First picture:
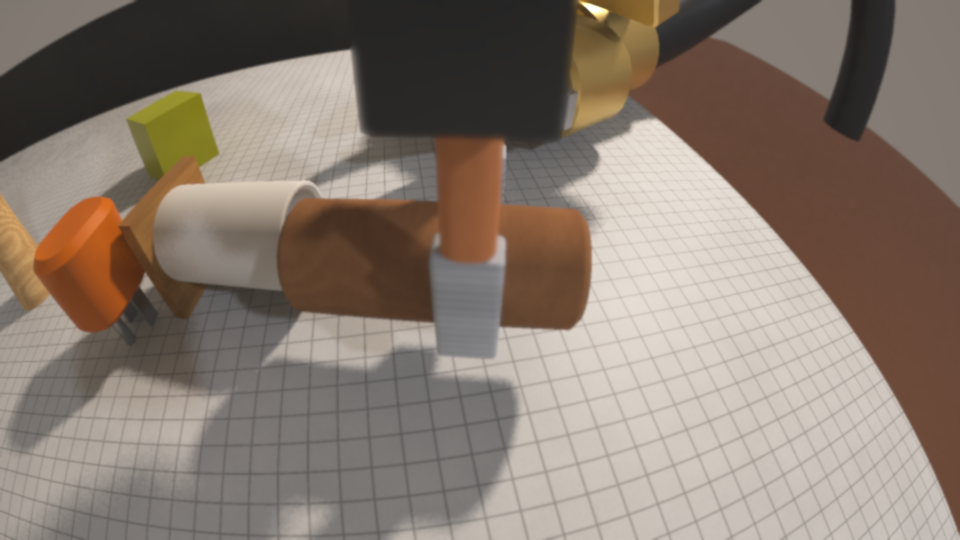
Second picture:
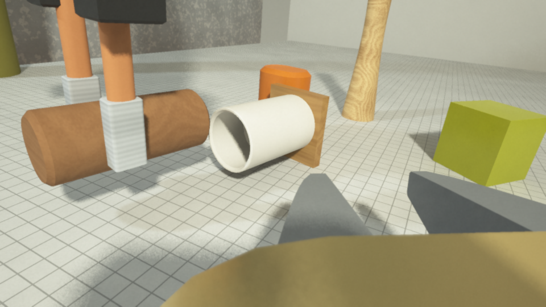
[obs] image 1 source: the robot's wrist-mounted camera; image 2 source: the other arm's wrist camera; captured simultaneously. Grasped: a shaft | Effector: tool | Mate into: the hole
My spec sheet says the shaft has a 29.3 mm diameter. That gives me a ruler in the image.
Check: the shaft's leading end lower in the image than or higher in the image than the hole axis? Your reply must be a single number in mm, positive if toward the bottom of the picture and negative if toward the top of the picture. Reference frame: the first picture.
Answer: +5.2
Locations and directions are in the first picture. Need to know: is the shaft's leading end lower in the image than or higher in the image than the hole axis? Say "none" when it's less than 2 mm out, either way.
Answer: lower
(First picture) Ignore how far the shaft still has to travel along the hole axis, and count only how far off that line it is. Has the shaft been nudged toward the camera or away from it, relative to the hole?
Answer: Toward it
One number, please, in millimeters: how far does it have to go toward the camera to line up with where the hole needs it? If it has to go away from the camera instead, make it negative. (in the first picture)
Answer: -19.6 mm
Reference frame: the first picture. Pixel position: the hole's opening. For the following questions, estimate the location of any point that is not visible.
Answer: (307, 236)
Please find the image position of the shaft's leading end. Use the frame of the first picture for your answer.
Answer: (300, 254)
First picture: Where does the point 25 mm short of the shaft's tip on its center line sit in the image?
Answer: (391, 259)
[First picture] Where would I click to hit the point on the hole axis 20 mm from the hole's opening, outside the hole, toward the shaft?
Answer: (367, 238)
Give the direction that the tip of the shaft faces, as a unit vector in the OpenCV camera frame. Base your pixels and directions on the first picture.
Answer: [-1.00, -0.06, 0.02]
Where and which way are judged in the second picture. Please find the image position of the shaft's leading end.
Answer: (194, 117)
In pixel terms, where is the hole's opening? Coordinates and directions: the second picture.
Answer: (228, 140)
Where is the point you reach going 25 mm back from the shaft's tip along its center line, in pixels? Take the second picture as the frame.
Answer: (150, 126)
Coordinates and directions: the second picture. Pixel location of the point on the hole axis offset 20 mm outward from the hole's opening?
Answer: (196, 150)
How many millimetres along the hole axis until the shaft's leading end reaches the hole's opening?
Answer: 7.7 mm
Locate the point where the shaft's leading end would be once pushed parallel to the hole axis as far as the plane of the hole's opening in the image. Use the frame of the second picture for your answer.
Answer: (206, 114)
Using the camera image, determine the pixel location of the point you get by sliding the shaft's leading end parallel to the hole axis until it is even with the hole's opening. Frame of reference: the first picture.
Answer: (275, 253)
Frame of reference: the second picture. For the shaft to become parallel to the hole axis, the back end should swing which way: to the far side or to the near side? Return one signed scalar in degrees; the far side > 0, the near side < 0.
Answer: 0.0
